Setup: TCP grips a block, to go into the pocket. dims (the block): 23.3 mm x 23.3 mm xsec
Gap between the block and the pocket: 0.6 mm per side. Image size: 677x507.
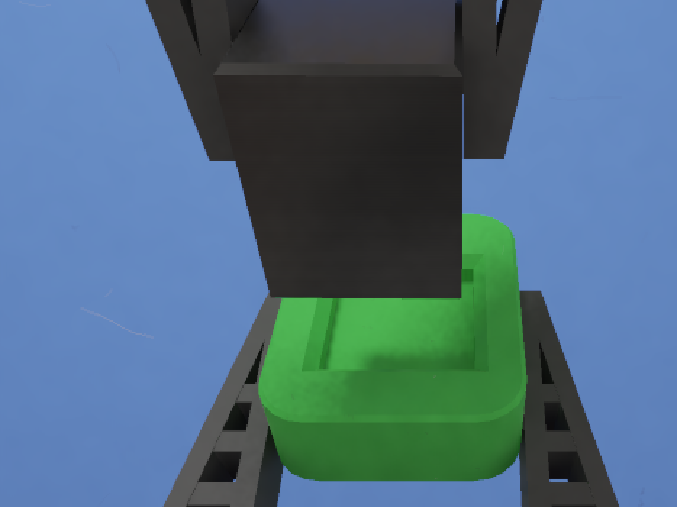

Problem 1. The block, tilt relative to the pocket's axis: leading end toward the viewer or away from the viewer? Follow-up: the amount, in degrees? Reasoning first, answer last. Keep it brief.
Leading end at (375,244)
20 mm back along its center line: (361,106)
If it were straight, that would be at (360,106)
The difference has a component of 0.1 px toward the viewer
At about 4.11 px/mm, that's 0.1 / 4.11 = 0.0 mm
Its tail end leans asin(0.0 / 20) = 0° that way
Answer: 0°
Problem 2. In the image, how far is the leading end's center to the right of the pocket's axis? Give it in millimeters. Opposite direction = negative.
-2.8
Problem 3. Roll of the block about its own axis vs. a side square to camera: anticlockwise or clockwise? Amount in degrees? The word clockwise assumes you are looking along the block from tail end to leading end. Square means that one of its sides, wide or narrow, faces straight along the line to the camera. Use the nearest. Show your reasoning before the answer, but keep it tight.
Across its leading end, its midline runs from (295,244) to (455,244)
Square to the camera, that would run from (294,251) to (455,237)
So it's rolled about 9° clockwise
Answer: 9° clockwise
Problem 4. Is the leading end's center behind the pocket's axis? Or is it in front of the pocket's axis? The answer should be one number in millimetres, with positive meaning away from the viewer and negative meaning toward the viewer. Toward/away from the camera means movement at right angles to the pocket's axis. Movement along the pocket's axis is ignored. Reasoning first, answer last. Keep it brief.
Leading end at (375,244), pocket at (400,307)
Gap along the axis ≈ 21.1 mm
Pushed straight in, it lands at (387,351)
Its miss has a component of 42.2 px toward the viewer
Scale that way ≈ 4.36 px/mm
Offset = 42.2 / 4.36 = 9.7 mm
Answer: -9.7
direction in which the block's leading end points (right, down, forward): [-0.01, 0.72, 0.69]
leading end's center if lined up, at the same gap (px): (391,201)
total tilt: 0°
